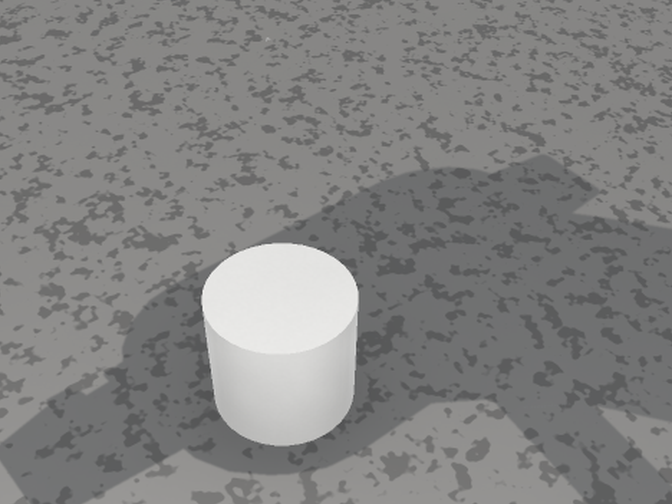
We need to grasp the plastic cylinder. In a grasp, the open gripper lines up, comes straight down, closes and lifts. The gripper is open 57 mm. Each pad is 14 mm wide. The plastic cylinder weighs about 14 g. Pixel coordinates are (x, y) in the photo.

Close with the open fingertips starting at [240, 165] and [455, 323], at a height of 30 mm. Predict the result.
The fingers miss it, and close on air.
